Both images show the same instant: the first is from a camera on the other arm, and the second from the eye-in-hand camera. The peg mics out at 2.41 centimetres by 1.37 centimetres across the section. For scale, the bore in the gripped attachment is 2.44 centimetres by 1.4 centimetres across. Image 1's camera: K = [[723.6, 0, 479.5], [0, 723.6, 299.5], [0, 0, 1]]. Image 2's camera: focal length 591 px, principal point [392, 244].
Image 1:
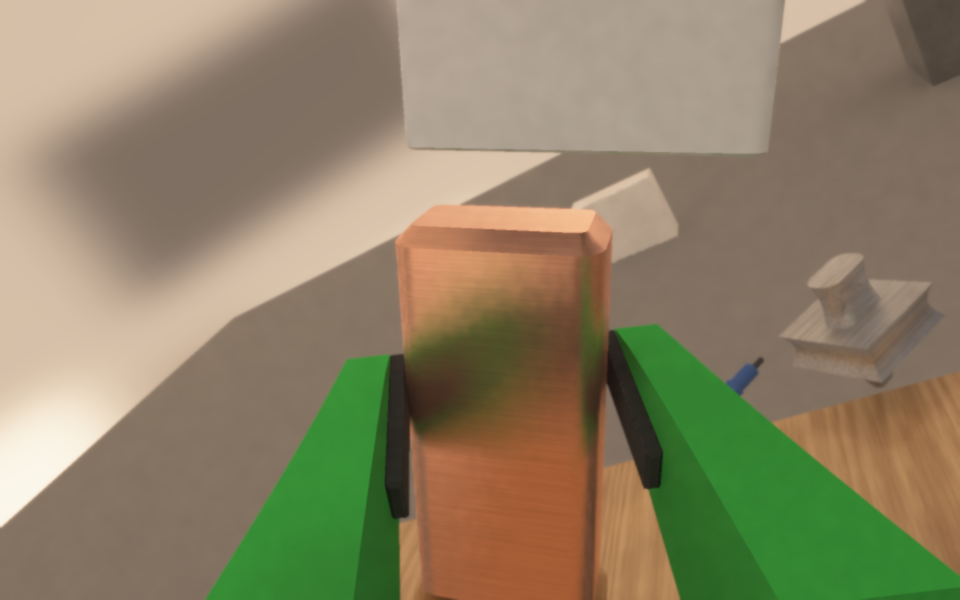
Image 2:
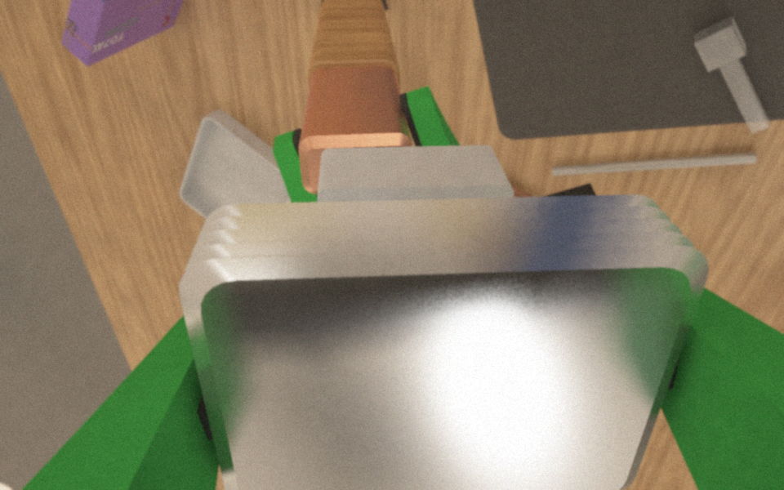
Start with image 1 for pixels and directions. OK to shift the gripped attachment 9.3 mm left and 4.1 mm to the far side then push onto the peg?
Yes. It's already straight, so go ahead.
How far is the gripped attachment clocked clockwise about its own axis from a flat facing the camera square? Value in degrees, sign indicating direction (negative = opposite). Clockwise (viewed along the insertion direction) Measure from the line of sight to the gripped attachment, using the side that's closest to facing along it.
7.7
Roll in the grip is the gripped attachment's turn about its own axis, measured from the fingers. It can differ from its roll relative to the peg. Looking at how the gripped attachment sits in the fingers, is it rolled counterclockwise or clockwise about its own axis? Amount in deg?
5.5 deg clockwise
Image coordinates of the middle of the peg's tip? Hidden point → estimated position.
[504, 217]
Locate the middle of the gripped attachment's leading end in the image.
[590, 133]
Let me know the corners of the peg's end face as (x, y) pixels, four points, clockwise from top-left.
[408, 225], [435, 204], [597, 210], [586, 233]
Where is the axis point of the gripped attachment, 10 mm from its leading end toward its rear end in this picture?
[592, 31]
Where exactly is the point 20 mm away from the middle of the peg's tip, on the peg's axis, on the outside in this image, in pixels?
[501, 33]
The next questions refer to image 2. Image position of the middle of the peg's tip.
[356, 168]
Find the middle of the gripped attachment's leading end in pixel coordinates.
[406, 198]
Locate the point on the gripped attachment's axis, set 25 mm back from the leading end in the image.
[419, 270]
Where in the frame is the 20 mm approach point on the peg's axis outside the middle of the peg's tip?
[357, 214]
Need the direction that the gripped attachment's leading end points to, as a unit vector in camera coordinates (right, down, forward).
[-0.06, -0.54, 0.84]
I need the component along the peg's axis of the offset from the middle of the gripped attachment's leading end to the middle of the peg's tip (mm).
10.0
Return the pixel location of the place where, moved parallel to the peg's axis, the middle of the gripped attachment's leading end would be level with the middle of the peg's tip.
[402, 176]
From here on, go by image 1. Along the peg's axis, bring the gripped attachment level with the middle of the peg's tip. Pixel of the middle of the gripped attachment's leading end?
[587, 226]
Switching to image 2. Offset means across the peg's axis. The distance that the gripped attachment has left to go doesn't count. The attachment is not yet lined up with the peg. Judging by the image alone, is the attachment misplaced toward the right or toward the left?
Toward the right
